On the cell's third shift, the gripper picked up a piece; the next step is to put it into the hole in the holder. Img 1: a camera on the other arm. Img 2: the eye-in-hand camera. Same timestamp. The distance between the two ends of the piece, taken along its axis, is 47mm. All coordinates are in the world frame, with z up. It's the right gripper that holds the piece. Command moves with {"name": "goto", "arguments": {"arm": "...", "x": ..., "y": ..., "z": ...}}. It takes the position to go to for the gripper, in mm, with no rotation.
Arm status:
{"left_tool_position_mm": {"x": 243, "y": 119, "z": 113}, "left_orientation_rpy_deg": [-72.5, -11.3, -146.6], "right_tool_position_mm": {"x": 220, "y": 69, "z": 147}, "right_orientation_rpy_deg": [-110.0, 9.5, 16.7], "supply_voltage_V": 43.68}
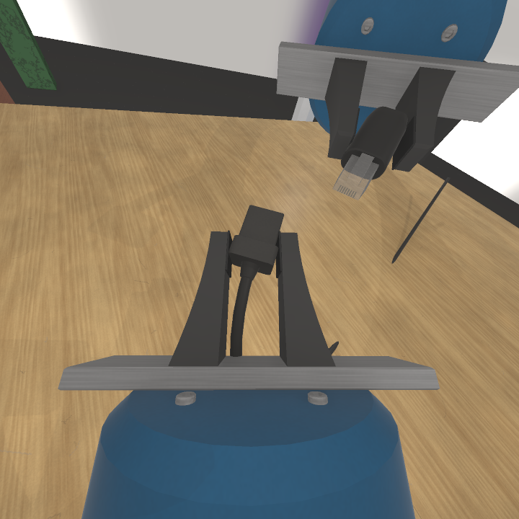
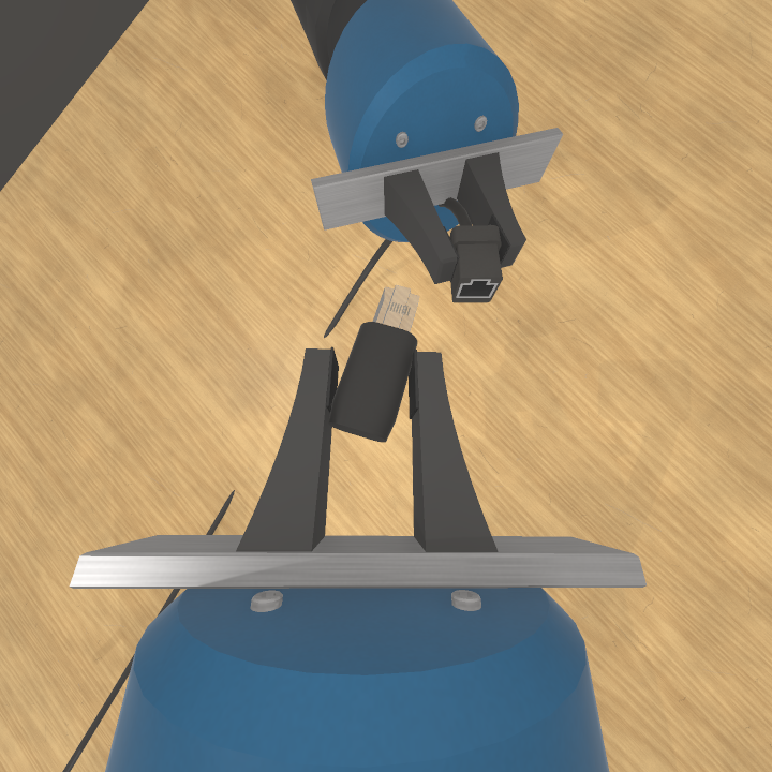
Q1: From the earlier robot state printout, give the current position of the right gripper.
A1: {"x": 220, "y": 69, "z": 147}
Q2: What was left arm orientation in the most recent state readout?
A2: [-72.5, -11.3, -146.6]
